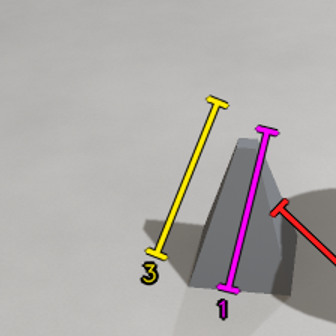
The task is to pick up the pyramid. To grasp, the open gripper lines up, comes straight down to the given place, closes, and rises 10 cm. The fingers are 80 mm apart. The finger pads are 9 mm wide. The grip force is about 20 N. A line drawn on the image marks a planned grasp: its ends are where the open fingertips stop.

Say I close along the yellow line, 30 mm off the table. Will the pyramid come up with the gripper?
No.
